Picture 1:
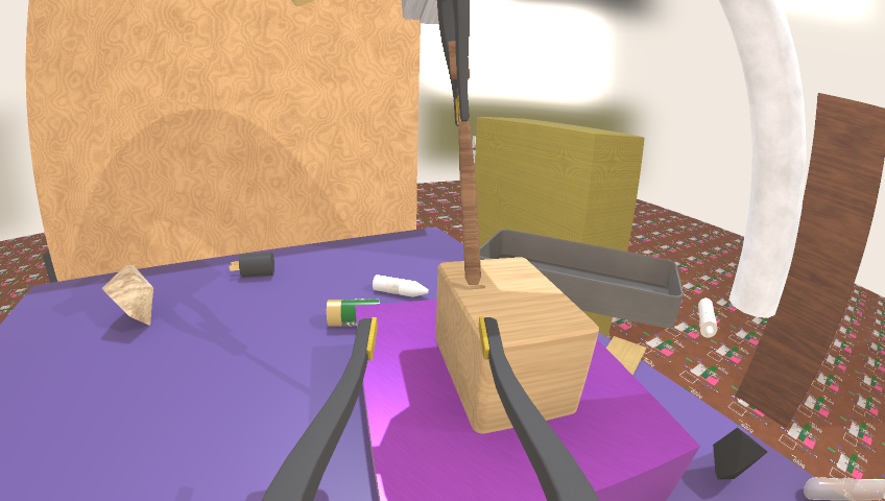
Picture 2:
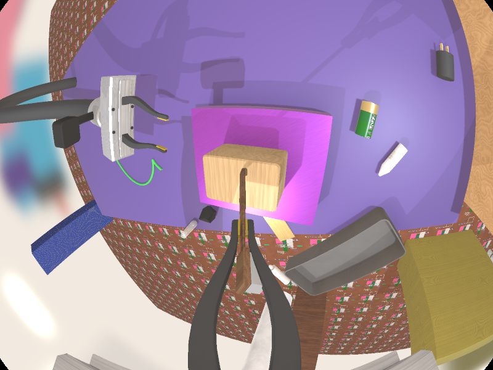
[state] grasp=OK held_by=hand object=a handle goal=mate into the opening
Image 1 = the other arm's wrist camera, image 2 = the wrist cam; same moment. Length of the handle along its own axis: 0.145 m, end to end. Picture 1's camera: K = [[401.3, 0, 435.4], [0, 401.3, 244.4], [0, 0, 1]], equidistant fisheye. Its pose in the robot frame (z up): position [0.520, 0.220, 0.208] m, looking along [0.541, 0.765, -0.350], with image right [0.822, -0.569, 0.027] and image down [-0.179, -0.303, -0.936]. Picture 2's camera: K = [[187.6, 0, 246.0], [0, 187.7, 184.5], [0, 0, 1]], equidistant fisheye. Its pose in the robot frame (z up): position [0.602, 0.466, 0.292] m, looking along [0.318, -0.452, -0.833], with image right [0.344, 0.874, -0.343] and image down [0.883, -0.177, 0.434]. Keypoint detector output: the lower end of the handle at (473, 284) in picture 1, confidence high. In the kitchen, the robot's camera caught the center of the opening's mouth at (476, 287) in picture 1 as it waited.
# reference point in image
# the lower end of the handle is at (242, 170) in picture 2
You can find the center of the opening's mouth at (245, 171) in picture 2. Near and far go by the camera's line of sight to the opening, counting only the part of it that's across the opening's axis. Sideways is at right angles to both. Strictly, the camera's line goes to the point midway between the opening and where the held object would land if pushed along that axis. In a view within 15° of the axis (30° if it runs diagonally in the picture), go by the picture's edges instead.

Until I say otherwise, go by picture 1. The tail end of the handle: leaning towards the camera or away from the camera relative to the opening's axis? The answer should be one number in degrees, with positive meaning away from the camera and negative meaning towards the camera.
20
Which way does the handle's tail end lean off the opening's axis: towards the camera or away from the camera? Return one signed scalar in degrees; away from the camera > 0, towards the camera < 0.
20
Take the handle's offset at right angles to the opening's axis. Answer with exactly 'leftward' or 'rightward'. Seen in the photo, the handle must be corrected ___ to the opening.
rightward
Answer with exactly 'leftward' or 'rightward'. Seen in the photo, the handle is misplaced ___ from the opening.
leftward
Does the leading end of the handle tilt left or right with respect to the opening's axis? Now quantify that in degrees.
right, 7 degrees
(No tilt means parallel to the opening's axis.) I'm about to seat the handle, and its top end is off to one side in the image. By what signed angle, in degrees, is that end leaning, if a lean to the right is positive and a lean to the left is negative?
-7°
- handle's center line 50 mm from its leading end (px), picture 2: (242, 192)
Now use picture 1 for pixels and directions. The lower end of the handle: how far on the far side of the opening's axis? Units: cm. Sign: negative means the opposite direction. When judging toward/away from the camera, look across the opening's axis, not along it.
-0.33
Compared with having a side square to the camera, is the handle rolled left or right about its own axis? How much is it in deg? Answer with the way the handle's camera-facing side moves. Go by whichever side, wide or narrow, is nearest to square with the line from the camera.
Unclear from this view: probably between 12 degrees left and 19 degrees right. A closer look or another angle would help.
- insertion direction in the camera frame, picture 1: [-0.03, 0.94, 0.35]
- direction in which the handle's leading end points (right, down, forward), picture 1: [0.05, 1.00, 0.00]
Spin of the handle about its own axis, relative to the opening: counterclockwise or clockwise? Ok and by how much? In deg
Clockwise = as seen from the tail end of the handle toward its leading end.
Can't tell exactly from this view: somewhere between 28 degrees clockwise and 3 degrees counterclockwise. A closer look or another angle would help.
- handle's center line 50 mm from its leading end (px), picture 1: (468, 194)
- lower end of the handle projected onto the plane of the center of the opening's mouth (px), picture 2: (243, 169)
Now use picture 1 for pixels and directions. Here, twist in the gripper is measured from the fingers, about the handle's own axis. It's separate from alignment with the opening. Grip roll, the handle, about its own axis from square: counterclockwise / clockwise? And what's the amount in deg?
Hard to tell from this view: probably between 30 degrees clockwise and 1 degree counterclockwise. A closer look or another angle would help.
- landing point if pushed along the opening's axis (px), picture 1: (473, 289)
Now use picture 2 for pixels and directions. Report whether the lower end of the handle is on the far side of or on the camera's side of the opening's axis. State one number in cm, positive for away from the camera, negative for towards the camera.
-0.08
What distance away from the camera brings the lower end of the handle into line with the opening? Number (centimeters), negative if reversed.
0.08
